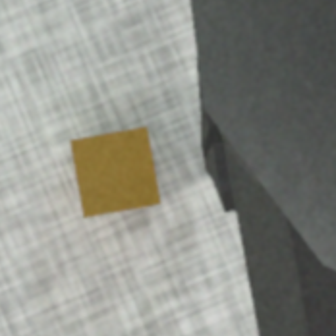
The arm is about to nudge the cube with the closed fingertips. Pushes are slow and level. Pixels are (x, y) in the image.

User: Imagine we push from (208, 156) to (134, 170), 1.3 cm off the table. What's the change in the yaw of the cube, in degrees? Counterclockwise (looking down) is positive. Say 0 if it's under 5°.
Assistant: 0
